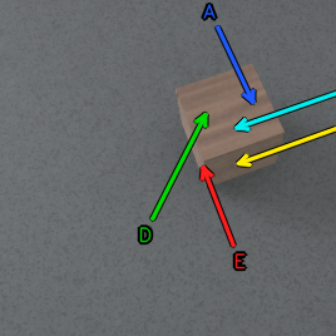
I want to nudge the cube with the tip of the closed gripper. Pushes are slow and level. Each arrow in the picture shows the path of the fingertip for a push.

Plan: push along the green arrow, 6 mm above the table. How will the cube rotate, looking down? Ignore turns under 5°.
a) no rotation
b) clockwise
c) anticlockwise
b
